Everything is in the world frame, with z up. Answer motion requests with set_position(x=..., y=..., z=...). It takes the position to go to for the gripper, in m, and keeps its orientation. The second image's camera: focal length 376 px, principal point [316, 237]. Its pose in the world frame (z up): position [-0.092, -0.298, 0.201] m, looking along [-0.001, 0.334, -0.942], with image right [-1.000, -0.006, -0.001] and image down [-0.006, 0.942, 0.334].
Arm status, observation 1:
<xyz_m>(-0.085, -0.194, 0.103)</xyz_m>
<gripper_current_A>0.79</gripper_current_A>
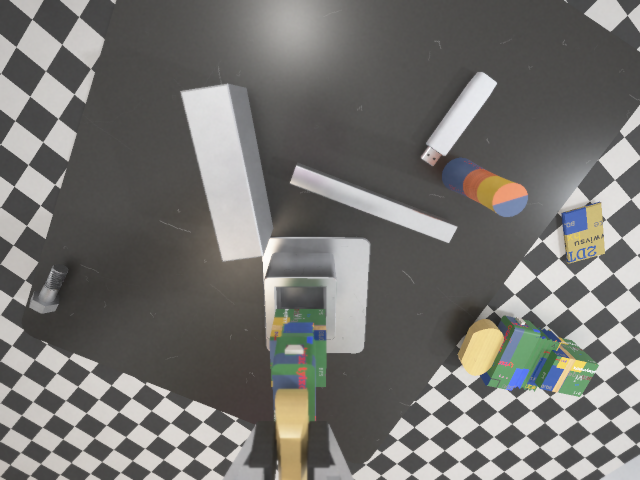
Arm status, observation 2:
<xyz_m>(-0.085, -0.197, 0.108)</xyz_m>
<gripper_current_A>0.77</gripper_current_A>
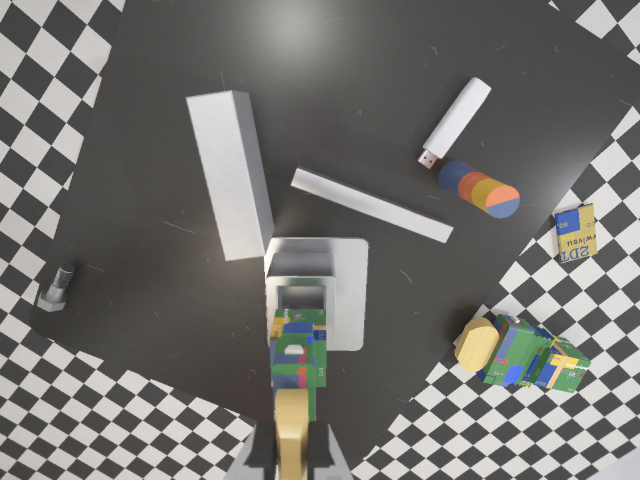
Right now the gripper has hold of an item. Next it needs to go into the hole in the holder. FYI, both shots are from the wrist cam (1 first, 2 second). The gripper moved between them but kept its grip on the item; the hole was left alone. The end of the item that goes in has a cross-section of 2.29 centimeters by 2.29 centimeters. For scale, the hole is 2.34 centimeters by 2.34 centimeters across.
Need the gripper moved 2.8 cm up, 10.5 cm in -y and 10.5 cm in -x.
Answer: set_position(x=-0.190, y=-0.302, z=0.136)
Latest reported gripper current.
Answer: 0.77 A
